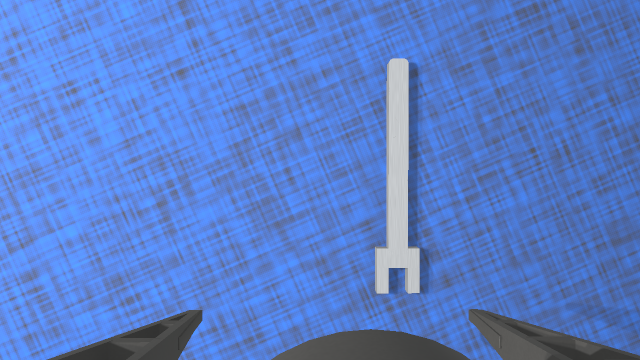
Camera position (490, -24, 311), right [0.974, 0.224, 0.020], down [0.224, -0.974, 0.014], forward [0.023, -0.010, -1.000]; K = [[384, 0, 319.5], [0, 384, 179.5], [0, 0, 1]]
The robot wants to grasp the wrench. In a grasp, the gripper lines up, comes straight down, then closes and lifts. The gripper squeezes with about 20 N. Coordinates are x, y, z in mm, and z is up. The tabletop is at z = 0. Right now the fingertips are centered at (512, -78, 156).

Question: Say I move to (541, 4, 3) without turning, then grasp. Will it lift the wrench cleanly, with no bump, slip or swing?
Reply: Yes.

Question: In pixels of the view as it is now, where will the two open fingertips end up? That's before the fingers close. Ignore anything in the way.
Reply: (315, 154) and (449, 154)
